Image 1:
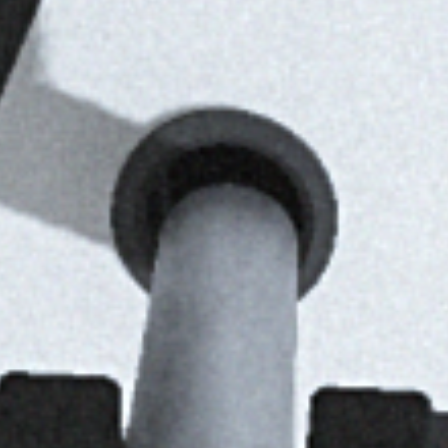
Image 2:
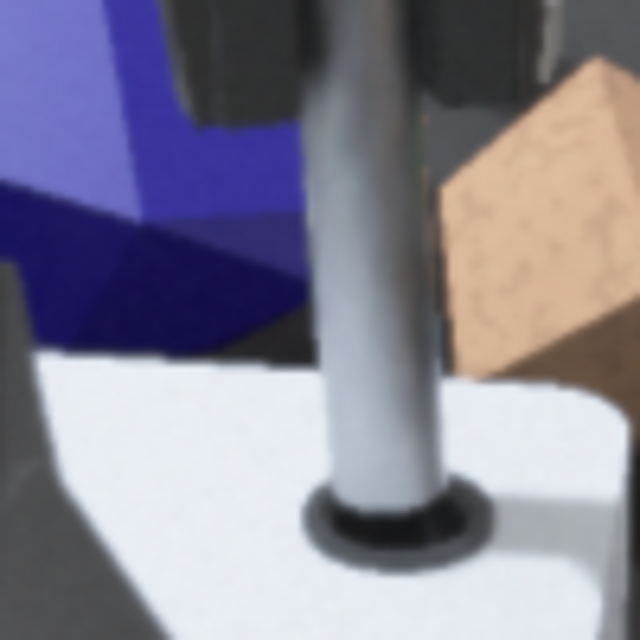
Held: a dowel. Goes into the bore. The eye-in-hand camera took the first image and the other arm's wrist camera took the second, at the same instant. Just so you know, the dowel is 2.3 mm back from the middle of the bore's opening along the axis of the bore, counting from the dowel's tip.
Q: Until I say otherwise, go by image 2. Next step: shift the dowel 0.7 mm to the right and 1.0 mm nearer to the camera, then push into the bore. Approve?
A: No. Swing the dowel's rear end 2 degrees to the right, pivoting on its tip. Then make that move, and guide it straight in.
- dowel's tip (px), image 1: (228, 248)
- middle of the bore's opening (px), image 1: (224, 221)
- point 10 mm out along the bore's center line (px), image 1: (214, 272)
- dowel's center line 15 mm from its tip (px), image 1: (220, 336)
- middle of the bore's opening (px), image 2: (398, 510)
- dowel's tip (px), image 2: (389, 480)
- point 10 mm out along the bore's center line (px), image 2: (395, 404)
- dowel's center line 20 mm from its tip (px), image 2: (372, 261)
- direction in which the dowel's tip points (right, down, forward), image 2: [0.10, 0.92, 0.37]
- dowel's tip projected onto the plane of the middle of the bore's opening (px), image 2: (389, 504)
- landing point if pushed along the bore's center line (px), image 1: (230, 237)
